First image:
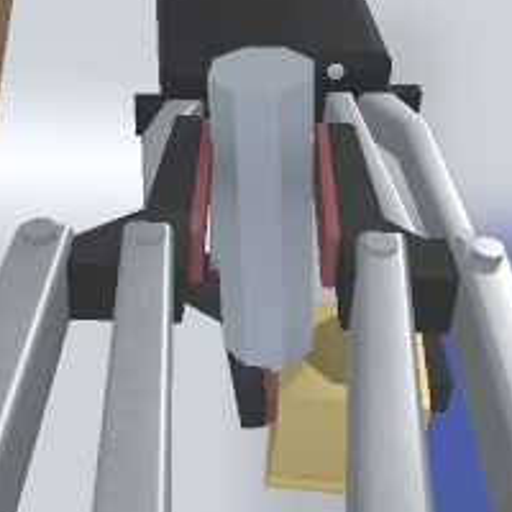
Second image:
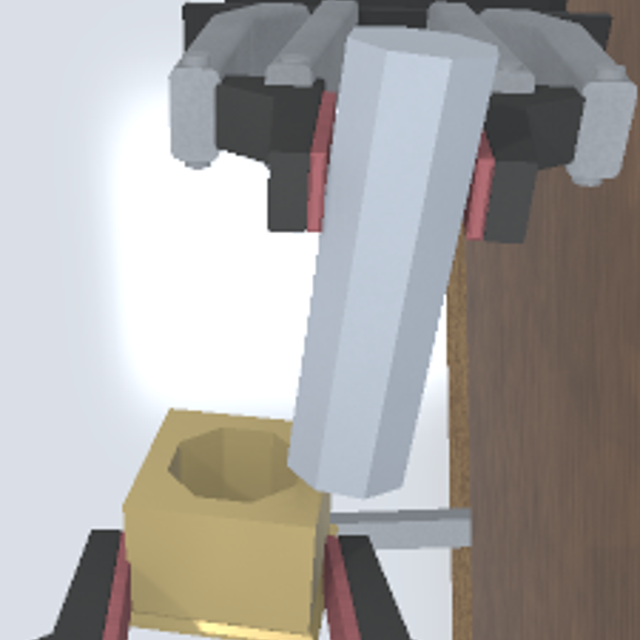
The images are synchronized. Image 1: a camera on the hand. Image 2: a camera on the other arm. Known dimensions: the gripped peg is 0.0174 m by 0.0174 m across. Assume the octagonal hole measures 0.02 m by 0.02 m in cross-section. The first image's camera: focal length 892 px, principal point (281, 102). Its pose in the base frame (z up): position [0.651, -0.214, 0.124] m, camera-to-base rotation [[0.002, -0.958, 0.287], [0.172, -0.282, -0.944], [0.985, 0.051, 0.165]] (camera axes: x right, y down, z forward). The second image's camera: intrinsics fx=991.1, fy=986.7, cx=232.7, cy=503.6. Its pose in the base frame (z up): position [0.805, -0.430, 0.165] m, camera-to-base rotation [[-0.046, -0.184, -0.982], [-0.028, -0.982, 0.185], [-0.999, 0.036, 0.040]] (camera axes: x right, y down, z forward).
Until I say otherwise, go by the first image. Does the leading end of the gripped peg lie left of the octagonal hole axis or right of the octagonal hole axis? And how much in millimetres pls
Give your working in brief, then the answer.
Leading end at (269, 335), octagonal hole at (353, 349)
Gap along the axis ≈ 1.9 mm
Pushed straight in, it lands at (268, 342)
Its miss has a component of 85.0 px left
Scale that way ≈ 4.98 px/mm
Offset = 85.0 / 4.98 = 17.1 mm
Final answer: 17.1 mm left
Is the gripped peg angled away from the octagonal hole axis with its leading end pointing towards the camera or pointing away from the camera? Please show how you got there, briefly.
If it were straight, the gripped peg would be seen about 49° from end-on
It's seen about 47° from end-on
Its back end leans 49 - 47 = 2° towards the camera, so its leading end points away from the camera
Final answer: away
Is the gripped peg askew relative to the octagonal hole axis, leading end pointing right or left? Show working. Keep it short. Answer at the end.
Leading end at (269, 335)
50 mm back along its center line: (262, 117)
If it were straight, that would be at (286, 113)
The difference has a component of 22.1 px left
At about 5.71 px/mm, that's 22.1 / 5.71 = 3.9 mm
Its back end leans asin(3.9 / 50) = 4° that way, so its leading end points right
Final answer: right
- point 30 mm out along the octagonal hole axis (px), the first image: (369, 225)
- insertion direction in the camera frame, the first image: [-0.07, 0.89, 0.44]
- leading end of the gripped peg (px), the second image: (346, 464)
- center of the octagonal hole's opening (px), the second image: (236, 462)
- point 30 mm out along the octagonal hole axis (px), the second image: (236, 282)
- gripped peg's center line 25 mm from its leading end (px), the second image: (374, 312)
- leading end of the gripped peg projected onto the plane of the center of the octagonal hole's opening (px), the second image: (346, 474)
